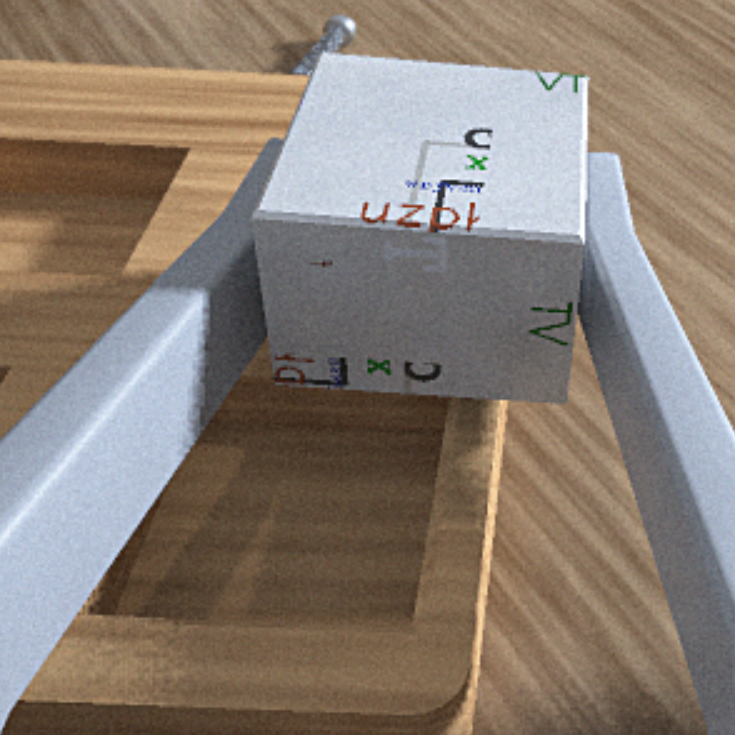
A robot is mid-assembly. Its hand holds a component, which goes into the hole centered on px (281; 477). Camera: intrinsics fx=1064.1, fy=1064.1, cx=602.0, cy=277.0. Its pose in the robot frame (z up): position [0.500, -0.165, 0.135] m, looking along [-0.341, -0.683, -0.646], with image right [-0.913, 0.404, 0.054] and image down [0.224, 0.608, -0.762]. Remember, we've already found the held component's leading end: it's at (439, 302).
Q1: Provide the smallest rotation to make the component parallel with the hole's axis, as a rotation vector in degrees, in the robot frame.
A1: [1, 2, 0]
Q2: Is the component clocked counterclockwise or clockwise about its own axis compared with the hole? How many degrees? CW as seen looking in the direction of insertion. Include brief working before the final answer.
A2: Across its bottom, its midline runs from (311, 292) to (564, 311)
Matched to the hole, that would run from (311, 291) to (564, 312)
So it's rolled about 1° counterclockwise
So: Counterclockwise, 1 degree
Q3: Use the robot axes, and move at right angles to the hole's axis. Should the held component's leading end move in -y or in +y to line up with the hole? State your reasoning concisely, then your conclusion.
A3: Move right ≈ -25.9 mm, along [-0.99, 0.16, 0.00]
Move away from the camera ≈ -25.2 mm, along [-0.16, -0.99, 0.00]
y: -25.9 × 0.16 + -25.2 × -0.99 = 20.8 mm
So: +y
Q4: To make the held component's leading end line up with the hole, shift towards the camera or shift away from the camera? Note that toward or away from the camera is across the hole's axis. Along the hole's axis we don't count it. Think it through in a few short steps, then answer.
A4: Bottom at (439, 302), hole at (281, 477)
Gap along the axis ≈ 6.3 mm
Pushed straight in, it lands at (440, 331)
Its miss has a component of 121.0 px away from the camera
Scale that way ≈ 4.8 px/mm
Offset = 121.0 / 4.8 = 25.2 mm
So: Towards
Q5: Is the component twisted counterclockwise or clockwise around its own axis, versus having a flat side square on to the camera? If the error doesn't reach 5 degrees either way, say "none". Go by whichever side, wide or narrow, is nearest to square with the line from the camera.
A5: Clockwise
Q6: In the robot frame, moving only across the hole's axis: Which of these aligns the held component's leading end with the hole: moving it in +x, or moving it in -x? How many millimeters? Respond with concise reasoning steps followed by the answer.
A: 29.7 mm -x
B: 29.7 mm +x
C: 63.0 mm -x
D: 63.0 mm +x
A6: Move right ≈ -25.9 mm, along [-0.99, 0.16, 0.00]
Move away from the camera ≈ -25.2 mm, along [-0.16, -0.99, 0.00]
x: -25.9 × -0.99 + -25.2 × -0.16 = 29.7 mm
So: B
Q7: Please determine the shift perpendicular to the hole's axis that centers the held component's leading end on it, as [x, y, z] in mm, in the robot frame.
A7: [29.5, 20.8, 0.0]
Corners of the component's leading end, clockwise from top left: (335, 215), (567, 233), (561, 403), (282, 384)
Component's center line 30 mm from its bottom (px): (438, 143)
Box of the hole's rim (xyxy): [67, 363, 451, 619]
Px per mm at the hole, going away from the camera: 5.5
